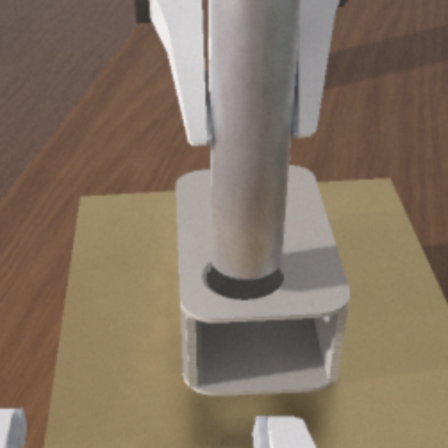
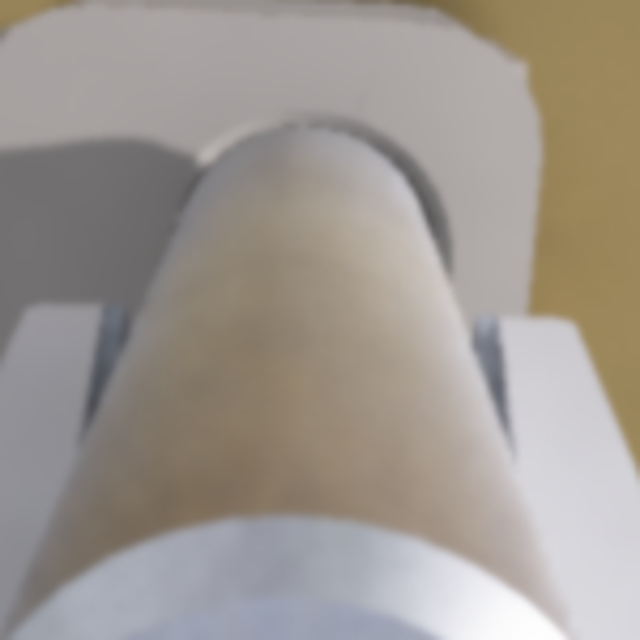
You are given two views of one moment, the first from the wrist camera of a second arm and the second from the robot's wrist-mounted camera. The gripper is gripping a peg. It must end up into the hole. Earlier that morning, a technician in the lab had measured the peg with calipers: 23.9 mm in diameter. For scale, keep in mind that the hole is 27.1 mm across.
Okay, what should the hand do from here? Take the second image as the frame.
Move the peg 2.6 mm toward the bottom of the picture. Then guide it straight in.
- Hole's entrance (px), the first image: (244, 275)
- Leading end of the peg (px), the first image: (246, 263)
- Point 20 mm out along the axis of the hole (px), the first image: (246, 224)
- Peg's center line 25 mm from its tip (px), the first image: (248, 196)
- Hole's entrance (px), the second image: (303, 259)
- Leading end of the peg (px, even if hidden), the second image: (302, 247)
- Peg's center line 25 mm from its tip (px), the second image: (301, 307)
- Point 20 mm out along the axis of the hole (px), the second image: (302, 305)
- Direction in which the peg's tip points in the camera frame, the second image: [0.01, -0.26, 0.97]
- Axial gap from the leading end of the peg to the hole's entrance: 6.4 mm
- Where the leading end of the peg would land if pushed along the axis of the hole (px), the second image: (303, 234)
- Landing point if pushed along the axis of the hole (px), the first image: (245, 279)
